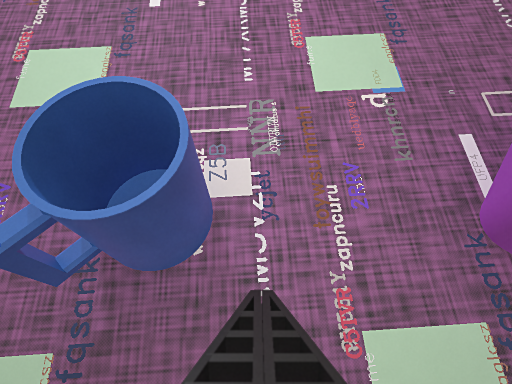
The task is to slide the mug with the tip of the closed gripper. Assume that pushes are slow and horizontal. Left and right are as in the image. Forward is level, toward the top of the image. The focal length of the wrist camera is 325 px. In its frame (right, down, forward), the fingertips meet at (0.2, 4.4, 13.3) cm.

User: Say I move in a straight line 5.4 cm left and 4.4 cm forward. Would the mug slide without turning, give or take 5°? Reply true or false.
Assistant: true

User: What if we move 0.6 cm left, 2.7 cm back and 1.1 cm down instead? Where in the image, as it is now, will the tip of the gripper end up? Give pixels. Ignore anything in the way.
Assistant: (246, 373)

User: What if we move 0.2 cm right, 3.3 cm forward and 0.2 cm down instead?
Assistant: (264, 226)
